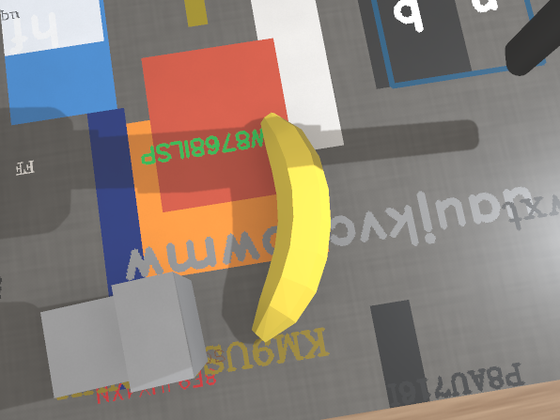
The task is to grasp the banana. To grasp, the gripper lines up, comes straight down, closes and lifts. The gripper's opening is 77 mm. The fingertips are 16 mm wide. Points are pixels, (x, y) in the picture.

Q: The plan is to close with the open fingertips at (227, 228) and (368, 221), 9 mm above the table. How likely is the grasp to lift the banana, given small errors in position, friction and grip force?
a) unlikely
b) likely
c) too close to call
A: c
